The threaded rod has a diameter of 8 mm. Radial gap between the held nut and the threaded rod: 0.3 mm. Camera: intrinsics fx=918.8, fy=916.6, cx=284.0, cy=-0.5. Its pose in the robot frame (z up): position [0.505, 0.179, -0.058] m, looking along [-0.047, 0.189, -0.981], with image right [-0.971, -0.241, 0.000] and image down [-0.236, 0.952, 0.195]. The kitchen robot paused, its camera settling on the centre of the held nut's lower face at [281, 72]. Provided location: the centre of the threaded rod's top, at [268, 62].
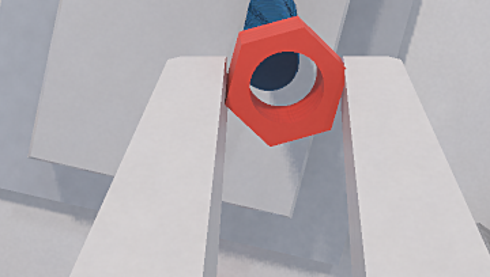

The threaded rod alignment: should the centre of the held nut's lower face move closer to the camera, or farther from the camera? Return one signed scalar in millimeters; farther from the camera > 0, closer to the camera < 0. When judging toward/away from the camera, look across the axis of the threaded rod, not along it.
-0.3
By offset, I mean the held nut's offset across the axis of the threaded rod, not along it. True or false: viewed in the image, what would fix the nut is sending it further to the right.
False
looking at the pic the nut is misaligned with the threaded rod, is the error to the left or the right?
to the right
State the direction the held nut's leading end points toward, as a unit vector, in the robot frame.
[0.09, 0.03, -1.00]
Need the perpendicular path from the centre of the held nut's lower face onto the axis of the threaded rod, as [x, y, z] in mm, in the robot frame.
[1.7, 0.0, 0.0]
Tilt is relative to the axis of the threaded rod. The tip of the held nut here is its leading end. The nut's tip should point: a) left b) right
b
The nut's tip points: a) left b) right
a
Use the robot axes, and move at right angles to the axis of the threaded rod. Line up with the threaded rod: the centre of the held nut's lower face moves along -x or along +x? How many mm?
+x, 1.7 mm
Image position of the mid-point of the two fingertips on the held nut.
[284, 77]
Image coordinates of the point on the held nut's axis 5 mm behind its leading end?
[285, 83]
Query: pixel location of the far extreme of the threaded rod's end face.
[267, 91]
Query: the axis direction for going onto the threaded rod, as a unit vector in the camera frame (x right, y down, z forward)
[0.00, -0.20, 0.98]
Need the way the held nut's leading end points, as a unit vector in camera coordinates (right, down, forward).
[-0.09, -0.19, 0.98]
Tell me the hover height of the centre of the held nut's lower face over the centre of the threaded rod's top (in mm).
3.3 mm
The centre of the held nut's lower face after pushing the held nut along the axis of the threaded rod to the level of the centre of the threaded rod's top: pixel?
[281, 65]
